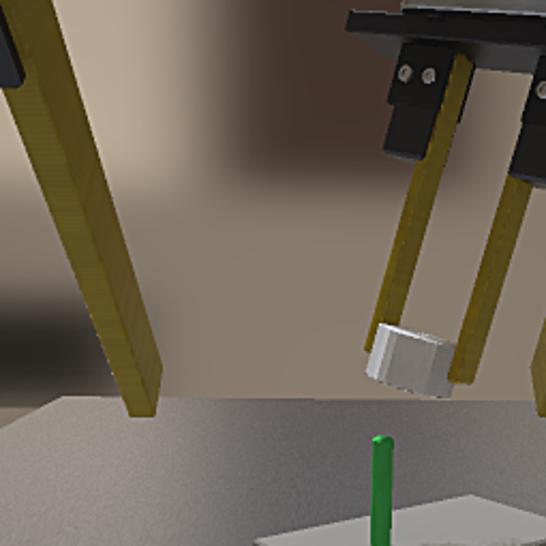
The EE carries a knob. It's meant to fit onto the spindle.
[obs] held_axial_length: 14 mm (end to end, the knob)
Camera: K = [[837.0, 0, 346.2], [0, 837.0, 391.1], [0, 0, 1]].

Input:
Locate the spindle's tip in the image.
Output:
(383, 437)
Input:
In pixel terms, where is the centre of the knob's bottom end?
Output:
(408, 385)
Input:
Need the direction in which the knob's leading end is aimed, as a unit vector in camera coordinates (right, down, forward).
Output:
[-0.27, 0.95, 0.16]
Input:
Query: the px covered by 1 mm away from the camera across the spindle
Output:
0.7
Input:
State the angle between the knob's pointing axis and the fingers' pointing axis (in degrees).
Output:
0°
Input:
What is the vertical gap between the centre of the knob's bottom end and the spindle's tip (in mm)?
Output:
14.7 mm
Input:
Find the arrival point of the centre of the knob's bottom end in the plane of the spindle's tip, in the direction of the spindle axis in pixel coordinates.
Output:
(406, 437)
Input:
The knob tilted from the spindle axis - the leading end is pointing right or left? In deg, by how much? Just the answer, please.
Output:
Left, 14°
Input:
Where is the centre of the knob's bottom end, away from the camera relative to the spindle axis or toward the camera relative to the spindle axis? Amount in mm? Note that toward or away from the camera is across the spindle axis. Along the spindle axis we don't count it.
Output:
Can't tell exactly from this view: probably between 6.0 mm toward and 7.0 mm away. A closer look or another angle would help.
